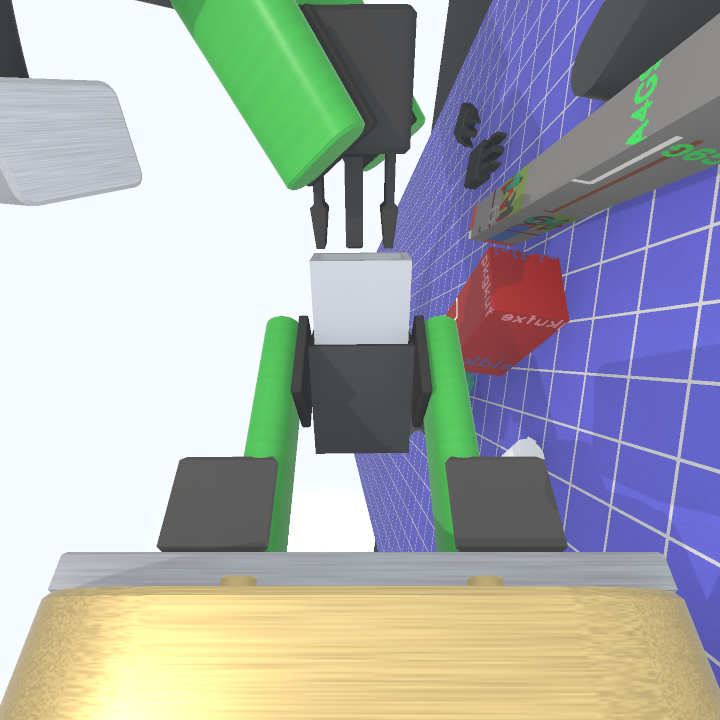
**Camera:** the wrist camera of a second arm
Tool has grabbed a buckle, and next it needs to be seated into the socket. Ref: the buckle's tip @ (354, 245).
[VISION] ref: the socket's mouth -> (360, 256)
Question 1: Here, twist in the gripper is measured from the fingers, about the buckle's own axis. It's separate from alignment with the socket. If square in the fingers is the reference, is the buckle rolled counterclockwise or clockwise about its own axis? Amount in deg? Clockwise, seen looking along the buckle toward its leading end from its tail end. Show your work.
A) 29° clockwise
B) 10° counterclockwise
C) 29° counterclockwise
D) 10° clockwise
Across its leading end, its midline runs from (317, 246) to (391, 245)
Square in the fingers, that would run from (323, 242) to (388, 249)
So it's rolled about 29° counterclockwise
=> C

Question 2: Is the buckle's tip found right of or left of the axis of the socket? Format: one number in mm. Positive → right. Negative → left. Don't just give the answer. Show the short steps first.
Leading end at (354, 245), socket at (360, 256)
Gap along the axis ≈ 2.1 mm
Pushed straight in, it lands at (354, 254)
Its miss has a component of 5.8 px left
Scale that way ≈ 4.15 px/mm
Offset = 5.8 / 4.15 = 1.4 mm
=> -1.4

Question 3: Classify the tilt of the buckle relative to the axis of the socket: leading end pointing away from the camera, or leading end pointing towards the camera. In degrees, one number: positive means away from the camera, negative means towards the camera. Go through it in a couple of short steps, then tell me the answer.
If it were straight, the buckle would be seen about 81° from end-on
It's seen about 78° from end-on
Its tail end leans 81 - 78 = 3° towards the camera, so its leading end points away from the camera
=> 3

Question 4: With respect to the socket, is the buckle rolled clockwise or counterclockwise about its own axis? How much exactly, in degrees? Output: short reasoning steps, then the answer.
Across its leading end, its midline runs from (317, 246) to (391, 245)
Matched to the socket, that would run from (317, 246) to (391, 245)
So it's rolled about 0°
=> 0°
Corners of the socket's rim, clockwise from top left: (319, 254), (401, 253), (405, 259), (316, 259)
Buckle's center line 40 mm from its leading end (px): (352, 33)
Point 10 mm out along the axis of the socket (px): (360, 211)
